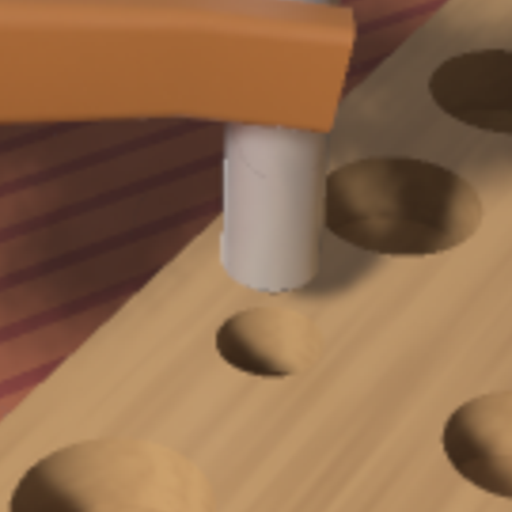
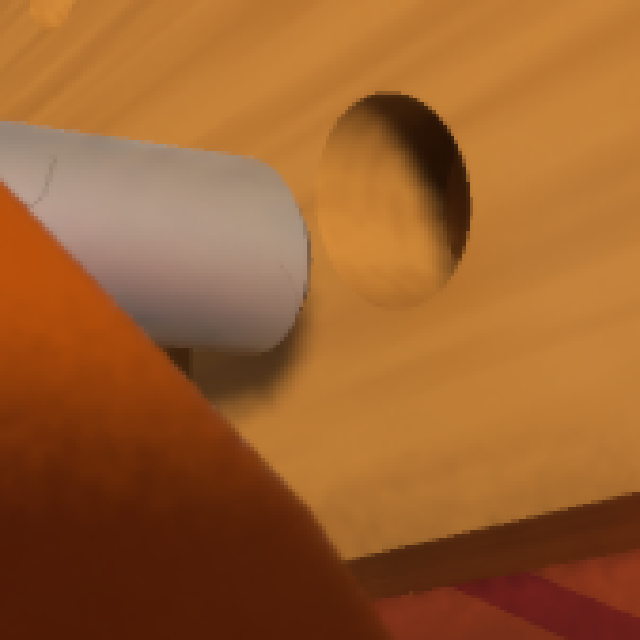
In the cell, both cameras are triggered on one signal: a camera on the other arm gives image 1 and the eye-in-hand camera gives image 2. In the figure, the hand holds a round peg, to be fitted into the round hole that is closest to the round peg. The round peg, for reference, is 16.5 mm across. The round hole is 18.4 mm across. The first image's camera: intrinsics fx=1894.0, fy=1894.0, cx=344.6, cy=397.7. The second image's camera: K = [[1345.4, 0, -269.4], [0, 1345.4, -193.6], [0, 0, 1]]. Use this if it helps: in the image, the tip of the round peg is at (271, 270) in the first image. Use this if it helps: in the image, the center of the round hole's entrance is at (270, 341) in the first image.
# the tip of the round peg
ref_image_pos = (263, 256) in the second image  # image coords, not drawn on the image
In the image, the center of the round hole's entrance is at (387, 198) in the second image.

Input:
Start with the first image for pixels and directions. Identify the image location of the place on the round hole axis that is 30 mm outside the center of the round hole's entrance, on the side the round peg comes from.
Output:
(277, 195)
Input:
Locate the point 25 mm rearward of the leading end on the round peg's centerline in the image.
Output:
(276, 145)
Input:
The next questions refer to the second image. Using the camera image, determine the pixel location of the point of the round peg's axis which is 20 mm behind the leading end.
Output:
(58, 229)
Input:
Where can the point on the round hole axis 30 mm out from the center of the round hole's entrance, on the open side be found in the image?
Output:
(82, 154)
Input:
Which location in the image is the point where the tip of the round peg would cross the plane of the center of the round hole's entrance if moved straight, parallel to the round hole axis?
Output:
(352, 267)
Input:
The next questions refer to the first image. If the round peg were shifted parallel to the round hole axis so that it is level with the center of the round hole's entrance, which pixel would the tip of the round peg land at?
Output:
(268, 312)
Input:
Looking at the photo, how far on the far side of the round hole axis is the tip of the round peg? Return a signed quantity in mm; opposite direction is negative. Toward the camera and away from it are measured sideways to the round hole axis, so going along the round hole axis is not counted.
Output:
8
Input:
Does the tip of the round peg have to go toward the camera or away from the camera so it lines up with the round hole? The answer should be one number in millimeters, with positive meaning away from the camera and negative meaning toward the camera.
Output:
-8
